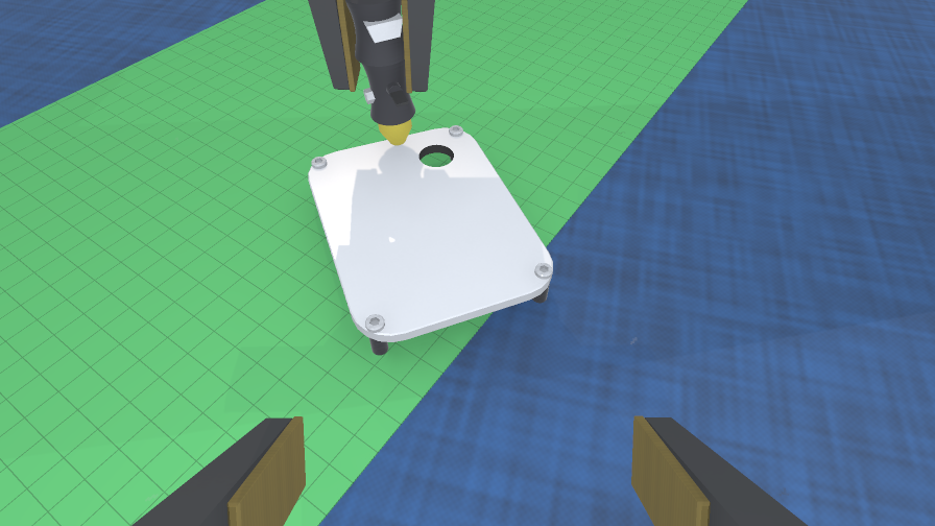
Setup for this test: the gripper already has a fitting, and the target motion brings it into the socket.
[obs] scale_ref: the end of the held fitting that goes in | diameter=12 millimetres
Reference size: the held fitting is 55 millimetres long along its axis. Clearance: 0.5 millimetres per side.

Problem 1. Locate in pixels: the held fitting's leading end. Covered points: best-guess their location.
(397, 140)
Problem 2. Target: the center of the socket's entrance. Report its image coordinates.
(436, 155)
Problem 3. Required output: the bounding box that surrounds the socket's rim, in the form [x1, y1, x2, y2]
[418, 144, 453, 167]
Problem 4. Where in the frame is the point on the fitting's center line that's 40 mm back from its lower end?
(380, 37)
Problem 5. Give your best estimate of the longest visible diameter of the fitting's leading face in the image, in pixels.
16 px
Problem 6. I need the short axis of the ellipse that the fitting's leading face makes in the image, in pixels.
10 px
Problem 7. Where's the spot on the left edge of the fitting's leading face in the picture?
(389, 141)
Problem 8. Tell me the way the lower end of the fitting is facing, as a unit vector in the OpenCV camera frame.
[0.04, 0.65, 0.76]
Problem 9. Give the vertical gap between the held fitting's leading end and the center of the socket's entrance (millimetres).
2.8 mm
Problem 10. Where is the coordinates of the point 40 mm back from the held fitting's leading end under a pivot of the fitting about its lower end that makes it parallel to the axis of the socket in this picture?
(386, 37)
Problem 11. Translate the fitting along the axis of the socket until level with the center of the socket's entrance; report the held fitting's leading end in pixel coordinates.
(398, 146)
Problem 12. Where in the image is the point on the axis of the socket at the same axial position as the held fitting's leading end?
(436, 149)
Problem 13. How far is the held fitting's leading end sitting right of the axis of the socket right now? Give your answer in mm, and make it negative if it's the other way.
-13.8
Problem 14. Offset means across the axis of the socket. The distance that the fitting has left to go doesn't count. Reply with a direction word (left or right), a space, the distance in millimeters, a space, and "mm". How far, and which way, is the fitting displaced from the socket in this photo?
left 13.8 mm
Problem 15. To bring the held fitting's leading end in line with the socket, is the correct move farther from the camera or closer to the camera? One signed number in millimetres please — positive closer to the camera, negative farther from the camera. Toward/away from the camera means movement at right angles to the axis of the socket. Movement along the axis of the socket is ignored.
6.7
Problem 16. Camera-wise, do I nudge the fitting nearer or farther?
nearer
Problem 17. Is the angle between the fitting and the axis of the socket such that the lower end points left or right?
Right
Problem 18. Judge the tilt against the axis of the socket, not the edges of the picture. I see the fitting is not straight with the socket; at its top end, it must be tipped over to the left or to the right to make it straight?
It must be tipped to the right.
